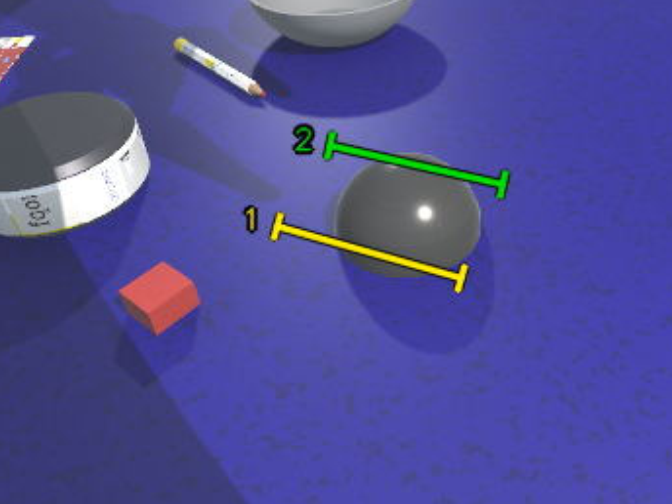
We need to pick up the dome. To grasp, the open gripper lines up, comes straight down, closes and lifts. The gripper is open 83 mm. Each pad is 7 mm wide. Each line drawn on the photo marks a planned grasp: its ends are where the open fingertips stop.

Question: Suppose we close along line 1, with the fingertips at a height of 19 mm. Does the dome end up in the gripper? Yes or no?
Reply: No
